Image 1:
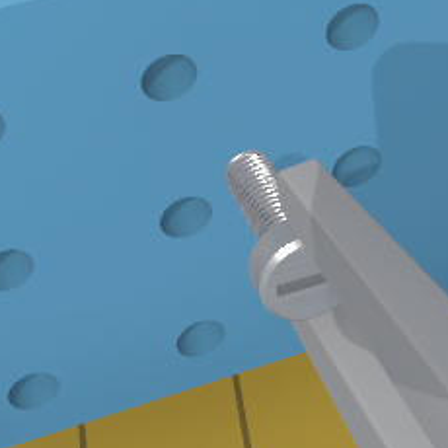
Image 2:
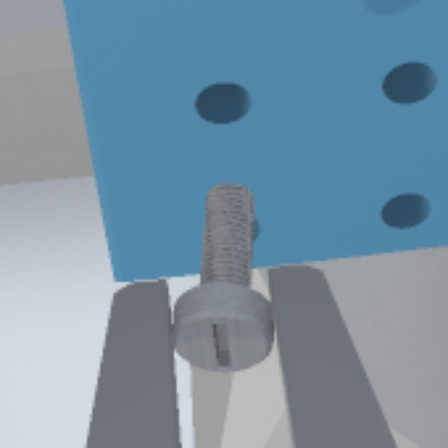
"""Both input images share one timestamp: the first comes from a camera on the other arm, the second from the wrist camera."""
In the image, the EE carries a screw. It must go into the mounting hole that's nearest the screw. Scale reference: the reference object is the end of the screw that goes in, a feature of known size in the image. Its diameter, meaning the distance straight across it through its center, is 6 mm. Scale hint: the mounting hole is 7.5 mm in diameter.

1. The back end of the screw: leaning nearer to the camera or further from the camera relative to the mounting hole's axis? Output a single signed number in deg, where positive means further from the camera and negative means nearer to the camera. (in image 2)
1
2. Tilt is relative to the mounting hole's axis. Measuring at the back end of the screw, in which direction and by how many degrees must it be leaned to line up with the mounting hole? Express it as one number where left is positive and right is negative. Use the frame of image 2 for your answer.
-8°
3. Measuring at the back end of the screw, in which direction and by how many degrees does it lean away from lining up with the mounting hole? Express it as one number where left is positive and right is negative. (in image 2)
+8°
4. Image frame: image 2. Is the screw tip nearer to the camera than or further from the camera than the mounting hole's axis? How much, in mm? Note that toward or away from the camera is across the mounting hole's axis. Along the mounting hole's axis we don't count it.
3.3 mm nearer
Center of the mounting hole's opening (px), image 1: (169, 77)
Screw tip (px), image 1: (247, 170)
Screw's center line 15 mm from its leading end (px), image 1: (288, 242)
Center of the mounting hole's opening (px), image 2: (223, 103)
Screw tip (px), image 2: (230, 198)
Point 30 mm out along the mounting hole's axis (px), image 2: (245, 273)
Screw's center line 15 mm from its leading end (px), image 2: (224, 294)
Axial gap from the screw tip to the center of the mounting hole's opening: 20.6 mm
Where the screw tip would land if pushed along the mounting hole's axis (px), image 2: (216, 85)
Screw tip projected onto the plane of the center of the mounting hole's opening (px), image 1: (193, 67)
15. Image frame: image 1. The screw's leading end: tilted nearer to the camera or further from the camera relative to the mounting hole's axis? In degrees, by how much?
8° further
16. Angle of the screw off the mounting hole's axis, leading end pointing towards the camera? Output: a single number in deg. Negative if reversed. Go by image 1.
-8
